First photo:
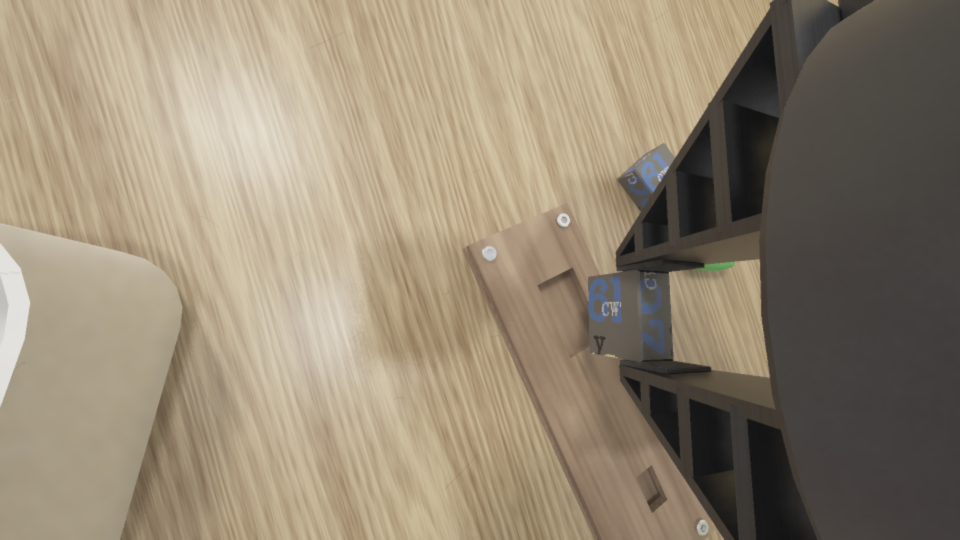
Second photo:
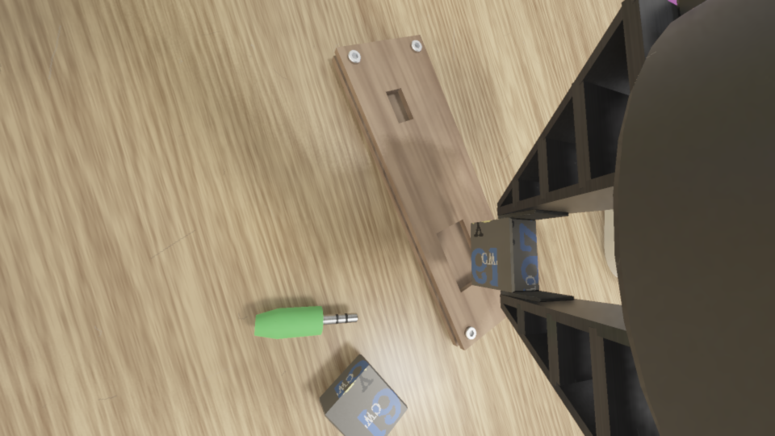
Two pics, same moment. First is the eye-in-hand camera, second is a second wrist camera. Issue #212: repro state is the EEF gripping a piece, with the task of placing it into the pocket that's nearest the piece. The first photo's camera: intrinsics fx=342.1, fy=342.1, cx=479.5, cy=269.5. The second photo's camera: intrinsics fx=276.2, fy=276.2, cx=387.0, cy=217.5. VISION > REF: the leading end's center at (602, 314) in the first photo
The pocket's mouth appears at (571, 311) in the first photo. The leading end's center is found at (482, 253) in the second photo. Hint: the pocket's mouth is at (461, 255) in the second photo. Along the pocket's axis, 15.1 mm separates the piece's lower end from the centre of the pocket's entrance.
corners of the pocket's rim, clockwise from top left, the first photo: (537, 285), (572, 267), (604, 337), (570, 358)
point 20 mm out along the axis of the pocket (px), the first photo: (606, 311)
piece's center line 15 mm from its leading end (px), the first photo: (638, 315)
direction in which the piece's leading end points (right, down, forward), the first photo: [-0.34, 0.11, 0.93]
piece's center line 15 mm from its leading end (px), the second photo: (510, 254)
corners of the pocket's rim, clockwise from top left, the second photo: (436, 233), (462, 219), (485, 275), (460, 292)
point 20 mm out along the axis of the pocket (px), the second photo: (495, 256)
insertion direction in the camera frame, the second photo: [-0.40, 0.10, 0.91]
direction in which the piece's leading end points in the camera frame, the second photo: [-0.34, 0.11, 0.93]
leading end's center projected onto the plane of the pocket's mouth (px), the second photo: (458, 253)
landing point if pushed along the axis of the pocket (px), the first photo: (576, 314)
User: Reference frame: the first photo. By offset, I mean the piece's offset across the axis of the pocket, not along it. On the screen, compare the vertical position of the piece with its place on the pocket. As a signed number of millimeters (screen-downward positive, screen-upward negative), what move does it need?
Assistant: -0.9 mm
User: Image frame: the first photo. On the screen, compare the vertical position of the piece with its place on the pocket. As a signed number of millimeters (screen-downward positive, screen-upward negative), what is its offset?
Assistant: +0.9 mm
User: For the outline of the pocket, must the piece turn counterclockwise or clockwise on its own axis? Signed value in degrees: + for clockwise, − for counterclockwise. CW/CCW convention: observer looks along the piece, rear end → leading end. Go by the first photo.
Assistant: -27
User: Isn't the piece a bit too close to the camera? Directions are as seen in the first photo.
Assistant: No
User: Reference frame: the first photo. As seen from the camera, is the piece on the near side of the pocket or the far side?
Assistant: far
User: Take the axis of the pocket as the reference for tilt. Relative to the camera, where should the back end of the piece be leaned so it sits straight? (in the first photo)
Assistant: Toward the camera
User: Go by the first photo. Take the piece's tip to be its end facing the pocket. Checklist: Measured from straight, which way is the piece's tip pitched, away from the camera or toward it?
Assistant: The tip is pitched 3° toward the camera.
